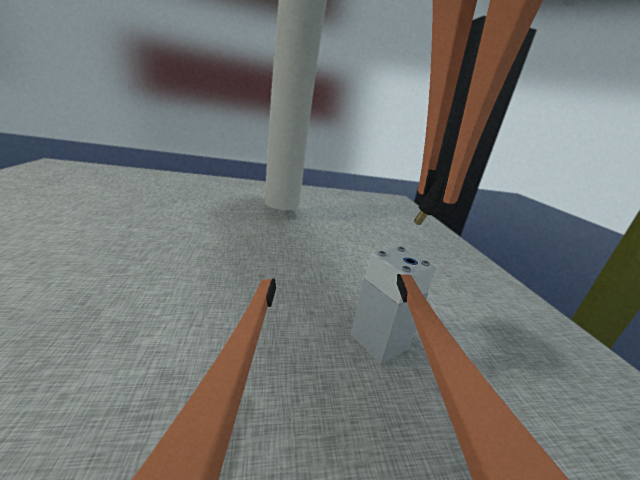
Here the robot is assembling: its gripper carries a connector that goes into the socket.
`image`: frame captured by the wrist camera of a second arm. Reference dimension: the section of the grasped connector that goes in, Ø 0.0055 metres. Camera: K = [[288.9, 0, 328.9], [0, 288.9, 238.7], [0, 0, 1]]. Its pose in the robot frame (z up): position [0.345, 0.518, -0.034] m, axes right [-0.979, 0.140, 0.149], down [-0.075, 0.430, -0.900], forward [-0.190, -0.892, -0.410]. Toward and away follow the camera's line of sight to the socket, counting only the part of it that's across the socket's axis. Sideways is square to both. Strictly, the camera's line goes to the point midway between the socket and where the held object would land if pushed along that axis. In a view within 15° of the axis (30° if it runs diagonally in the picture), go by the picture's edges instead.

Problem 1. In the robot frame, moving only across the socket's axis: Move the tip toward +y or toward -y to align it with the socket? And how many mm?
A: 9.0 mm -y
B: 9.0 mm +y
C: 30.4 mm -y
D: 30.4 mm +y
B

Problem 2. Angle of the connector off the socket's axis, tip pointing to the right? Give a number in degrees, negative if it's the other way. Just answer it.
-16

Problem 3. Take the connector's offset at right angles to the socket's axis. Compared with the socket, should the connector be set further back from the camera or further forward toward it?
Further forward

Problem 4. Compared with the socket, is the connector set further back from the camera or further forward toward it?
Further back

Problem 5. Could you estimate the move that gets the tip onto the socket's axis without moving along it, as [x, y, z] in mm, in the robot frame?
[1.4, 9.0, 0.0]

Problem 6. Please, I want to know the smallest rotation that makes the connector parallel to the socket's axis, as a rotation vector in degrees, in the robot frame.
[14, 11, 0]

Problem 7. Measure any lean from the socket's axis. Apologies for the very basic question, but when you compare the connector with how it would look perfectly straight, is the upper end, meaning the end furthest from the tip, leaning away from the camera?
No

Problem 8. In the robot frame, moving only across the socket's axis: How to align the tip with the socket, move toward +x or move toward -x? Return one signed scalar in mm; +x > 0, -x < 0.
1.4
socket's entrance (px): [410, 261]
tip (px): [416, 223]
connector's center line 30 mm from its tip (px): [443, 185]
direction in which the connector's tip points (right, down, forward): [-0.36, 0.74, 0.57]
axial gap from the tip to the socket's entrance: 24.0 mm
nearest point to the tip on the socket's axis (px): [420, 228]
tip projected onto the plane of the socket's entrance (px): [407, 254]
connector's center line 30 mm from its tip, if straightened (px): [429, 179]
